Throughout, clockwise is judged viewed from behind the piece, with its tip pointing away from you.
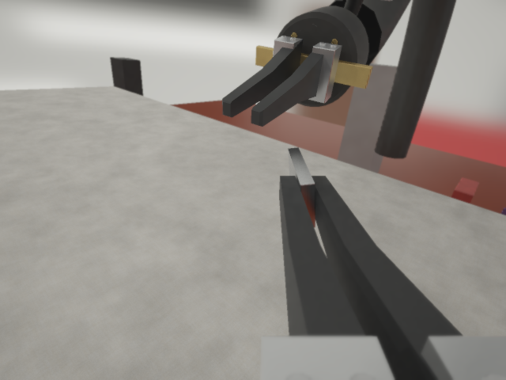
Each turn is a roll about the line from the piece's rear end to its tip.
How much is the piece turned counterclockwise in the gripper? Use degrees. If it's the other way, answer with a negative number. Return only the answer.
6
